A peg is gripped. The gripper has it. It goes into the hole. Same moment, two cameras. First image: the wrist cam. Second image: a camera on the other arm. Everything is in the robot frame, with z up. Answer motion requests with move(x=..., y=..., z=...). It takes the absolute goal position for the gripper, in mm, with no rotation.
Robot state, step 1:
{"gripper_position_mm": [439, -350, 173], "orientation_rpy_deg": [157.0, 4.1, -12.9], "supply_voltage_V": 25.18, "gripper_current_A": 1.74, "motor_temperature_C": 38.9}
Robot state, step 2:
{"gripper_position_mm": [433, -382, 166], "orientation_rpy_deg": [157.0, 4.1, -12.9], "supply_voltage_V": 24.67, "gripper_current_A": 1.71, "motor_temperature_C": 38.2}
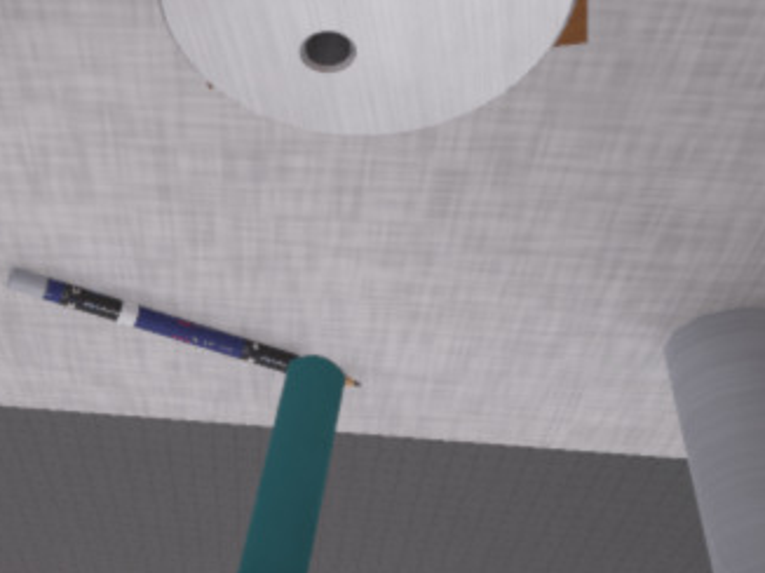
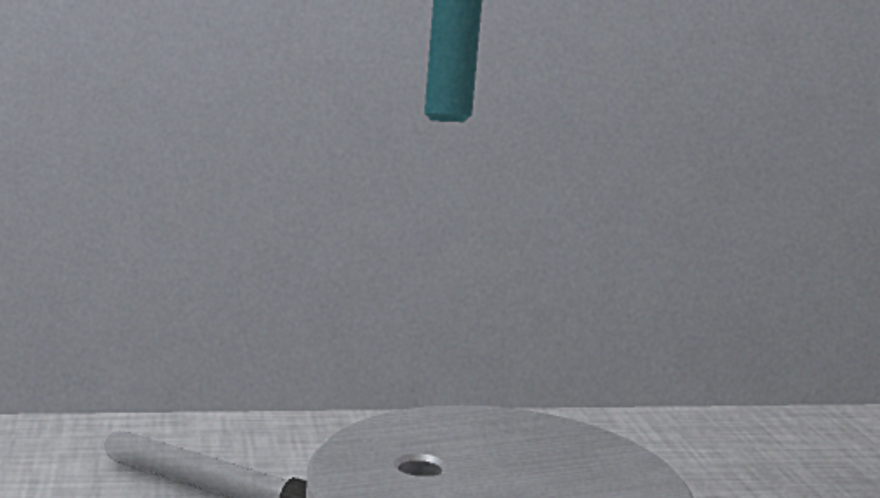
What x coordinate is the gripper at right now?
433

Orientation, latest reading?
[157.0, 4.1, -12.9]

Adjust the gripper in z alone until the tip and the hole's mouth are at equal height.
move(x=433, y=-382, z=96)

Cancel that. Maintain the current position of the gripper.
move(x=433, y=-382, z=166)
